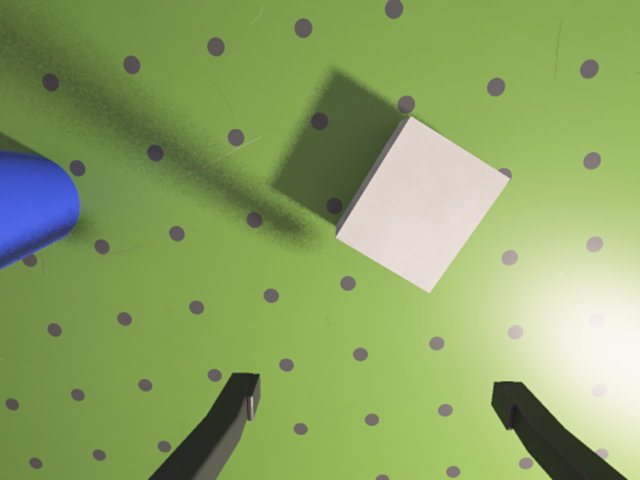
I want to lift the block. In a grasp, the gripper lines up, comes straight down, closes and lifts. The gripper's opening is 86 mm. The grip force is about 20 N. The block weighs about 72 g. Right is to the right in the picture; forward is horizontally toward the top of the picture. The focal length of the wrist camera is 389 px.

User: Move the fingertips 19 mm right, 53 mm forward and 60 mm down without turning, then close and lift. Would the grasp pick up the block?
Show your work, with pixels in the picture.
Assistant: Open fingertips: [317, 218] and [493, 221]
Their height above the table: 6 mm
Way in: clear.
The fingers overlap it by 21 mm from their tips.
Width at the pads: 61 mm
Once gripped, the pads press on it about 25° from head-on.
Weight: about 72 g
Center of mass: [414, 204], 11 mm horizontally from the middle of where it's gripped
The pads can hold that.
Answer: Yes
